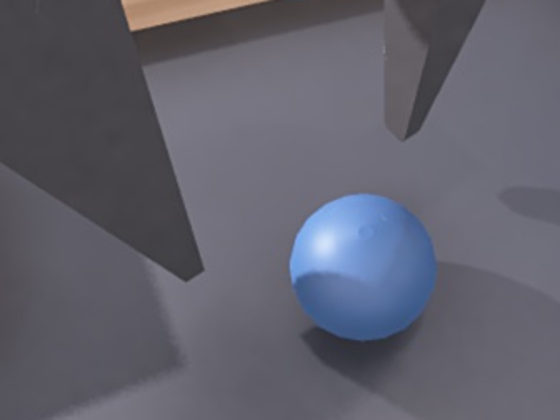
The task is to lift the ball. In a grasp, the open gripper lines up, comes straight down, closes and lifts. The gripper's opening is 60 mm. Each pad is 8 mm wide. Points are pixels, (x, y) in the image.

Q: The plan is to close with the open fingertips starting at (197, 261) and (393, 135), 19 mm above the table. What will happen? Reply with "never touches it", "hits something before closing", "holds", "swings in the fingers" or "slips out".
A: never touches it
